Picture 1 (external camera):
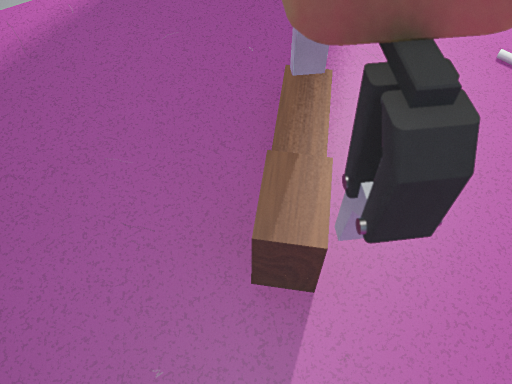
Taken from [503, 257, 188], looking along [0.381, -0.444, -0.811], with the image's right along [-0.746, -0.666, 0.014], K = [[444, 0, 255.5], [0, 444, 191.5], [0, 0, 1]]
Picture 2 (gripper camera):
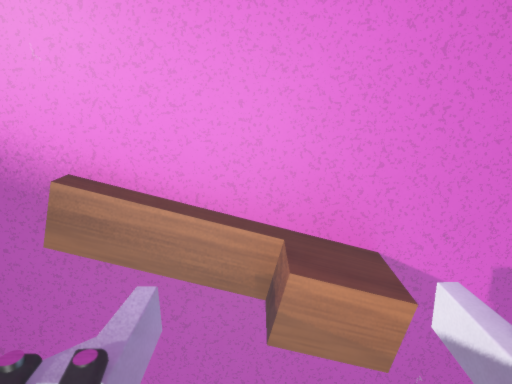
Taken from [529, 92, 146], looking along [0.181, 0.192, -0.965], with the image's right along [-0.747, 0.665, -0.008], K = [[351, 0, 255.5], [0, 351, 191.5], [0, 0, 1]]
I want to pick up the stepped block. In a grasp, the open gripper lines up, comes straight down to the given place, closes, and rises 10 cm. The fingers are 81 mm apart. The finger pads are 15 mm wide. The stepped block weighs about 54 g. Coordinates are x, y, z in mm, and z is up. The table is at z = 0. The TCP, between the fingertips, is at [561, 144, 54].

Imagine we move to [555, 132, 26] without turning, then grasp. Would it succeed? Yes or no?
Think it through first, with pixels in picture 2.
Open fingertips: [167, 231] and [389, 227]
Their height above the table: 26 mm
Way in: clear.
Between the pads: nothing. They close 2 mm to the side of it.
Answer: No
